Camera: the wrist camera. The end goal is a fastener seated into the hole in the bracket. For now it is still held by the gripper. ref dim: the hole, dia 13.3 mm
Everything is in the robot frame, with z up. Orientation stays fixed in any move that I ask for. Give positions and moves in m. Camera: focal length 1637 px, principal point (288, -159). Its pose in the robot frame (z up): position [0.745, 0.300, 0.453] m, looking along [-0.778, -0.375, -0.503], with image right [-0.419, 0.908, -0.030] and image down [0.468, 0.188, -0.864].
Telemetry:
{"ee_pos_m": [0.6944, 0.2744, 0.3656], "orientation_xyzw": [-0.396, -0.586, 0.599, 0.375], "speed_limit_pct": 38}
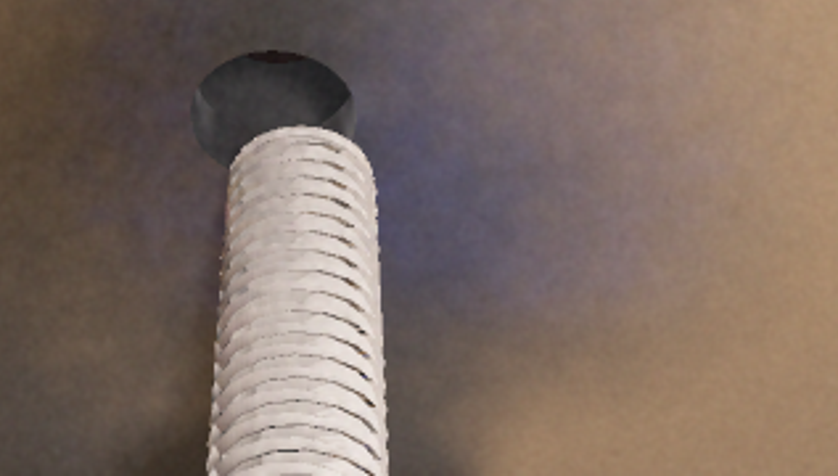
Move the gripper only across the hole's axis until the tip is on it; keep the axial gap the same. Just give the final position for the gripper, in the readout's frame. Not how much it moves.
[0.6953, 0.2725, 0.3704]
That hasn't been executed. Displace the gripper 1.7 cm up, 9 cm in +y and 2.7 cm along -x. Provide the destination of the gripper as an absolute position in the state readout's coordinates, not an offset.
[0.6674, 0.3644, 0.3826]
